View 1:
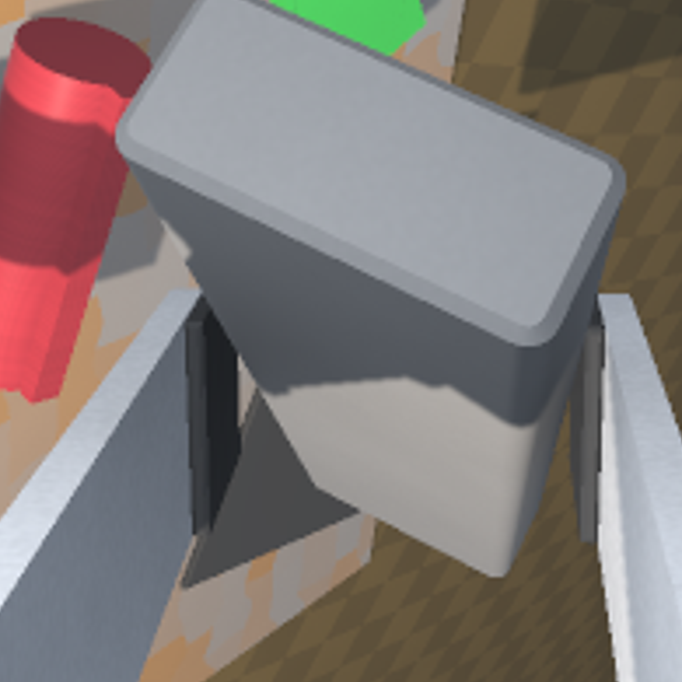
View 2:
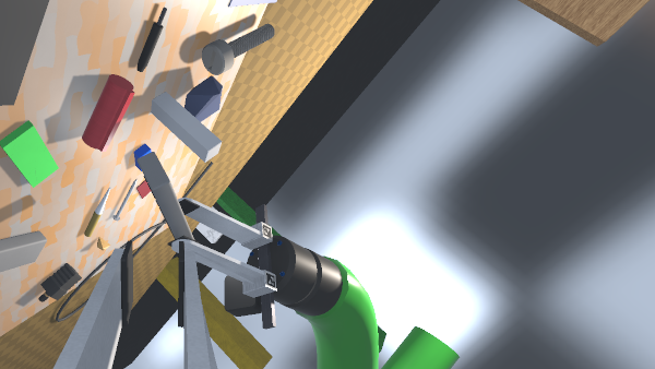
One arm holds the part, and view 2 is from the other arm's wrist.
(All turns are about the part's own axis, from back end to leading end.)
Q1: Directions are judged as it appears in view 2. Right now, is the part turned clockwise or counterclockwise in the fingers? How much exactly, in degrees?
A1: 26° counterclockwise
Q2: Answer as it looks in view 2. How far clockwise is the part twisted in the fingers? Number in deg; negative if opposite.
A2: -26
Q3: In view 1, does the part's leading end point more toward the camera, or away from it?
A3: Away
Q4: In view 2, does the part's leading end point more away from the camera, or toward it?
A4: Toward
